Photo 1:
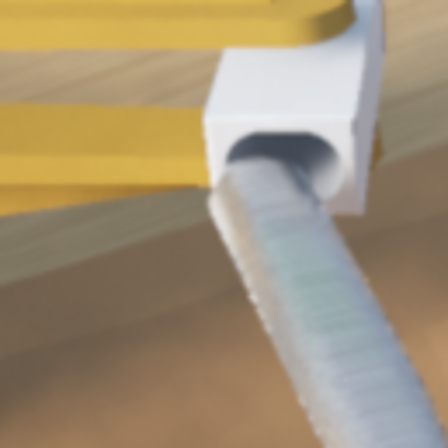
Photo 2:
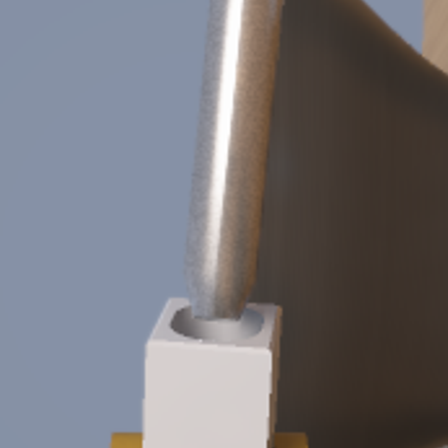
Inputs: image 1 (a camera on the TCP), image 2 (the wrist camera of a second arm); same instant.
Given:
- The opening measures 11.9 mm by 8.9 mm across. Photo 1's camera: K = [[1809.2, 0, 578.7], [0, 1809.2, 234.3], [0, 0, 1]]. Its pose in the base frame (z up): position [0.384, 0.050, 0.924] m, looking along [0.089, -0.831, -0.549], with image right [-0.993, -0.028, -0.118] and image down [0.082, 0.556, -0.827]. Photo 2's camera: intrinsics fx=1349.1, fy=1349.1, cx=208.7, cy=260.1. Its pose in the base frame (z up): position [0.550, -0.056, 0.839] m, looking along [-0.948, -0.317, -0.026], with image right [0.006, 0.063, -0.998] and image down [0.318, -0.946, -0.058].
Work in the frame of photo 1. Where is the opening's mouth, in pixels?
(284, 168)
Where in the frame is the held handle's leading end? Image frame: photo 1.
(250, 176)
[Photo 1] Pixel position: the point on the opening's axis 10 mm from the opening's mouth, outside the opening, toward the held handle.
(272, 221)
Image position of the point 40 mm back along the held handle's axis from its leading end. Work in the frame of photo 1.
(372, 410)
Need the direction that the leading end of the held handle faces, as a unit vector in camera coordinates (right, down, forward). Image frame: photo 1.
[-0.39, -0.50, 0.77]
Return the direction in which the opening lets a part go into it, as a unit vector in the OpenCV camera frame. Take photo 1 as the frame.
[-0.03, -0.53, 0.85]
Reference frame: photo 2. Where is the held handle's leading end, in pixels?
(216, 319)
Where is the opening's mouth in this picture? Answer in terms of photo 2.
(217, 321)
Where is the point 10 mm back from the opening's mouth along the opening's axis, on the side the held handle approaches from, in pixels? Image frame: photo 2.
(222, 221)
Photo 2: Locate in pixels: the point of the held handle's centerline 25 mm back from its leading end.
(240, 61)
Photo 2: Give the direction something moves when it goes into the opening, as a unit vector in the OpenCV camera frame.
[-0.04, 0.96, 0.26]
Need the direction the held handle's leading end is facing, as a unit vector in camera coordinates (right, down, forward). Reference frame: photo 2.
[-0.10, 0.99, -0.11]
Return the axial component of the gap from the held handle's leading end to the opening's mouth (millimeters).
1 mm
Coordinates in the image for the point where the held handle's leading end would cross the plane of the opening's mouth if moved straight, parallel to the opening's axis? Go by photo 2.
(215, 332)
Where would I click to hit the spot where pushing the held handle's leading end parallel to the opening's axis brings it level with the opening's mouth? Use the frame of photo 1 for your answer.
(251, 170)
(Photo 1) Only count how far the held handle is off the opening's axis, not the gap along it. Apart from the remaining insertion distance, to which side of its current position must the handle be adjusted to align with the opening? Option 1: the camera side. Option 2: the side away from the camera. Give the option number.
1
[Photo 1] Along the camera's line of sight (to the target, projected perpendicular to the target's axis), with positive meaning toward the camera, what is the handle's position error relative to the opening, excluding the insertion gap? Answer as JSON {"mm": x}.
{"mm": -1}
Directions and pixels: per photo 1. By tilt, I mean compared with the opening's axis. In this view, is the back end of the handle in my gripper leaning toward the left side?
No
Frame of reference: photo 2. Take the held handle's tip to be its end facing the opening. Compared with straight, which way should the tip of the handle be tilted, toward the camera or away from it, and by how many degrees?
Away from the camera, 21°
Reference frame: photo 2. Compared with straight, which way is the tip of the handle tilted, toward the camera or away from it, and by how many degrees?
Toward the camera, 21°
